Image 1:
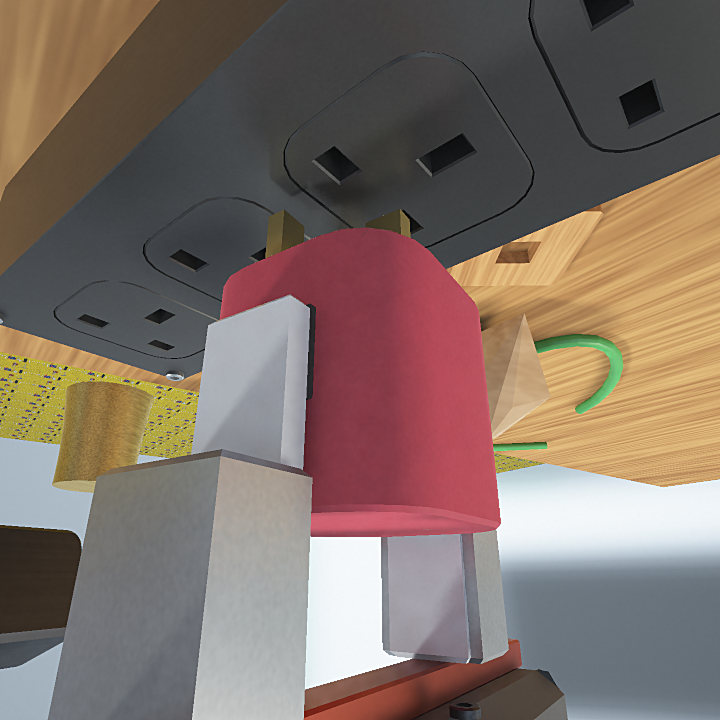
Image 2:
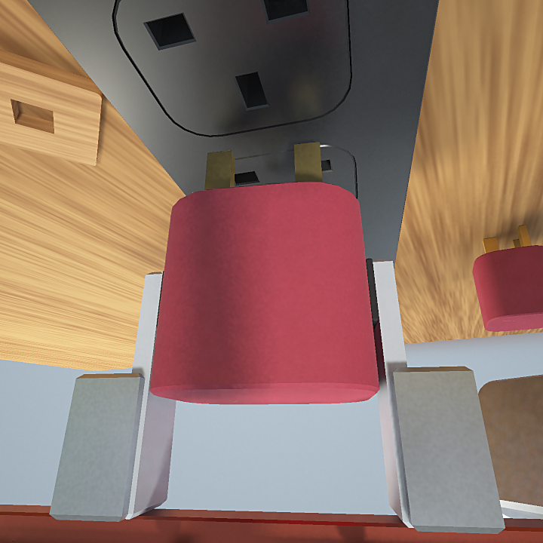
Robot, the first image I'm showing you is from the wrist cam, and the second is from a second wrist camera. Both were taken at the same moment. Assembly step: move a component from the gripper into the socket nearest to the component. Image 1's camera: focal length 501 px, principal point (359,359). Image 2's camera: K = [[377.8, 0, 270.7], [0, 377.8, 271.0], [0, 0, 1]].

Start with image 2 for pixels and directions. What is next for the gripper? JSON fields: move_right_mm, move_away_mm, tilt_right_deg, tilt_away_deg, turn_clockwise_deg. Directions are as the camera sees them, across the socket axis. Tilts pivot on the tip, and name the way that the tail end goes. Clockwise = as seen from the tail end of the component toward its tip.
{"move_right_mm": 5.2, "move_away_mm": 14.8, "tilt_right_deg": 0, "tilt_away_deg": 1, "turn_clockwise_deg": -6}
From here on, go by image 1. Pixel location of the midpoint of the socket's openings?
(412,175)
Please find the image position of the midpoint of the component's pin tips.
(356,232)
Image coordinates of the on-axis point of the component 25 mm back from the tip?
(355,340)
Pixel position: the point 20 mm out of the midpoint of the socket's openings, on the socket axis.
(418,262)
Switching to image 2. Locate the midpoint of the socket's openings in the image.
(287,191)
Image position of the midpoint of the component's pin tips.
(269,174)
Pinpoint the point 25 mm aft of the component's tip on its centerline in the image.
(268,256)
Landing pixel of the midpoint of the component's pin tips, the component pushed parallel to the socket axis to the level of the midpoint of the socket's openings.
(269,161)
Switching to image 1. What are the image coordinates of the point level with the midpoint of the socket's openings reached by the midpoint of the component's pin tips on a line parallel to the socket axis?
(355,215)
